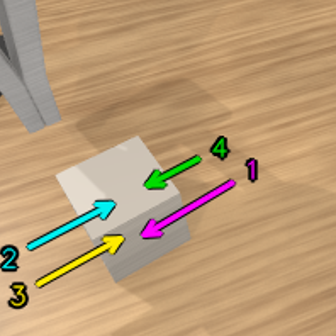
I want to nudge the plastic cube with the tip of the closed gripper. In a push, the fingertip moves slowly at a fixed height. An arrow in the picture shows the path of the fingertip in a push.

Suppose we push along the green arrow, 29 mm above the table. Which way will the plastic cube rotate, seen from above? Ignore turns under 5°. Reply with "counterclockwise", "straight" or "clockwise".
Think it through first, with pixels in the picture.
The push goes from (197, 159) to (148, 184).
In the picture, it goes mostly left.
The center of mass is at (126, 208). Projected to the push's height, it's at (122, 197).
The push's line passes through the center of mass.
Pushing left, through the center of mass, slides it with almost no turn.
Answer: straight
